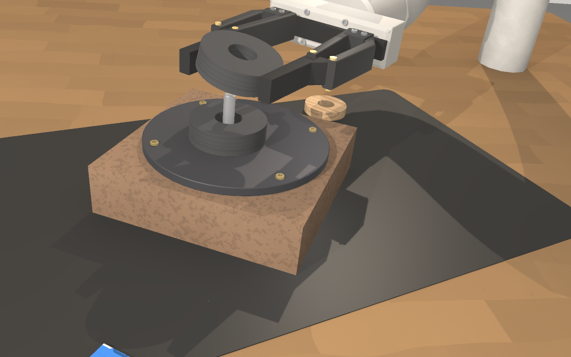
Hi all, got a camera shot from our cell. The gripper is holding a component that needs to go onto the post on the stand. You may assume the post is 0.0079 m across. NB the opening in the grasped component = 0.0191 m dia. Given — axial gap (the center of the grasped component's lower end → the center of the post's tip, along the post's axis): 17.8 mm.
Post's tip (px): (229, 94)
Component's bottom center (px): (236, 73)
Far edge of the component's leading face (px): (238, 54)
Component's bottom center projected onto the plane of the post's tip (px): (235, 98)
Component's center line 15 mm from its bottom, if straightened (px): (237, 50)
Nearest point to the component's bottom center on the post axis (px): (231, 69)
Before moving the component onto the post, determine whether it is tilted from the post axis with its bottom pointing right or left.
Left
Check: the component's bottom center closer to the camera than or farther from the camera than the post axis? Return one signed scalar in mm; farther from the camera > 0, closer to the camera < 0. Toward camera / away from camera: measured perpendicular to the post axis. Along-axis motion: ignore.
-6.9
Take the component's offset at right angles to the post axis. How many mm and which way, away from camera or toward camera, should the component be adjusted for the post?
6.9 mm away from the camera.
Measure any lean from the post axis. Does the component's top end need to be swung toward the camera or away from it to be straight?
The top end needs to be swung away from the camera.
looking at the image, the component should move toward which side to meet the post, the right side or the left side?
the left side
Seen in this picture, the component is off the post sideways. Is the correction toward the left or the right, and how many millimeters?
Toward the left, 3.7 mm
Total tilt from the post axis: 14°
